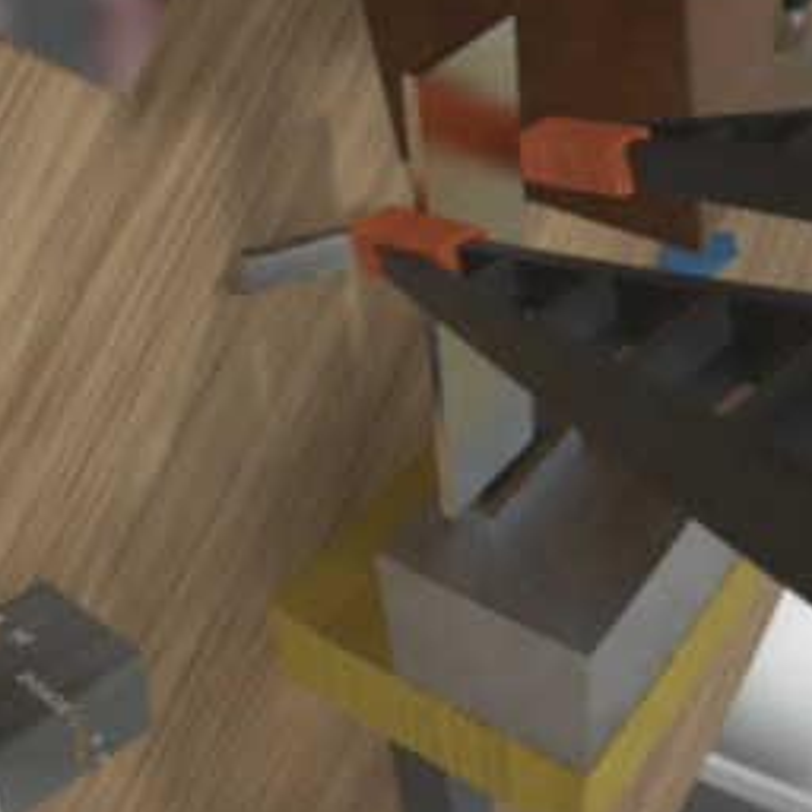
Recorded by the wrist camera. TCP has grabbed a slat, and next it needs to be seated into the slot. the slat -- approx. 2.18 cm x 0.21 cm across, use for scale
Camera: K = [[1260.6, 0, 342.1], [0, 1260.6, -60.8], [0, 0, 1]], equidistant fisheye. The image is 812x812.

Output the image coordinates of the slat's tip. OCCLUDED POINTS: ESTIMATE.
(489, 476)

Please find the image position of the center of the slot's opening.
(519, 457)

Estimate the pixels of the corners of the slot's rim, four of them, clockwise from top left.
(547, 413), (562, 419), (488, 503), (473, 496)

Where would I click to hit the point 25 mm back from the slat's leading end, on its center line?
(481, 353)

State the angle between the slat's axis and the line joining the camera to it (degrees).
46

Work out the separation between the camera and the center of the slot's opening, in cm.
22.0 cm

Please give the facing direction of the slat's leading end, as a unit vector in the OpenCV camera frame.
[0.10, 0.94, 0.32]

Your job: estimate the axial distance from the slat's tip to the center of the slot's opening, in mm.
11.2

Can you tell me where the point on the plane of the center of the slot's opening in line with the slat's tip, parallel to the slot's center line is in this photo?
(492, 521)

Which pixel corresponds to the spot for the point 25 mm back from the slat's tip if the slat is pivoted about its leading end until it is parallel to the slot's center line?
(480, 360)

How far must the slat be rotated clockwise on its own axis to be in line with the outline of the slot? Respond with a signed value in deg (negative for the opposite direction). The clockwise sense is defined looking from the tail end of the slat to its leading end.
0

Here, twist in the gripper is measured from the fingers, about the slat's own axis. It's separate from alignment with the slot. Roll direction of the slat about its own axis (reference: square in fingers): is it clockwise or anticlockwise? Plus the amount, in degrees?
14 deg anticlockwise

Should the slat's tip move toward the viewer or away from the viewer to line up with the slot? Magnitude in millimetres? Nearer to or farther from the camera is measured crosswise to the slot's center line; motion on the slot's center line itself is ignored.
14.2 mm away

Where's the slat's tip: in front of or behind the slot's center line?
in front

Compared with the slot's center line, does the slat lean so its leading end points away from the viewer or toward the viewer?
toward

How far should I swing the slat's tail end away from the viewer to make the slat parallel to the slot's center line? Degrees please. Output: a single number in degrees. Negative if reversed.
-4

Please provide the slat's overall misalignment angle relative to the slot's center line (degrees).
4
